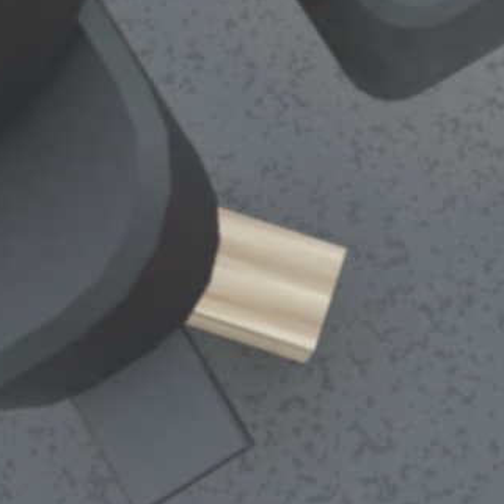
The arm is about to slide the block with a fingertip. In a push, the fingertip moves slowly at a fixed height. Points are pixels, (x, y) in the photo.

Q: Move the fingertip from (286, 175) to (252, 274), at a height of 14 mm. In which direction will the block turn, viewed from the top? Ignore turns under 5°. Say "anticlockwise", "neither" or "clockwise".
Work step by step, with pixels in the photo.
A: In the photo, it goes mostly down.
The center of mass is at (246, 284).
The push's line passes through the center of mass.
Pushing down, through the center of mass, slides it with almost no turn.
Answer: neither
